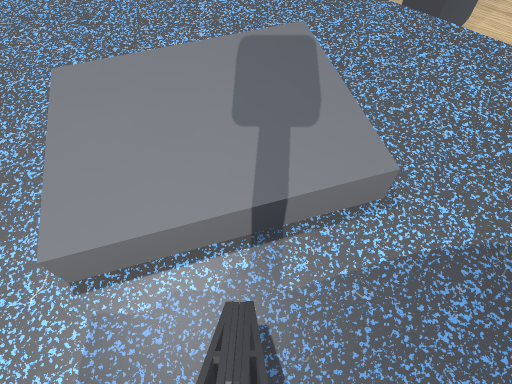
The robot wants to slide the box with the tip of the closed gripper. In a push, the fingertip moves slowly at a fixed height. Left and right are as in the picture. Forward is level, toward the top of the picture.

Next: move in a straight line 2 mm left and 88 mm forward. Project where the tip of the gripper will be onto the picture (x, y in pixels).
(240, 150)

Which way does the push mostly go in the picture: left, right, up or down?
up

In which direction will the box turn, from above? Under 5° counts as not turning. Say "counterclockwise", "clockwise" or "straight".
counterclockwise

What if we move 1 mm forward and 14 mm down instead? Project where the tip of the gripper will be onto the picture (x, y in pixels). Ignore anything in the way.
(242, 322)

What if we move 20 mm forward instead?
(241, 270)

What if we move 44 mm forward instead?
(242, 221)

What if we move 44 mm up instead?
(230, 284)

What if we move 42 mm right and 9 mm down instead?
(340, 321)
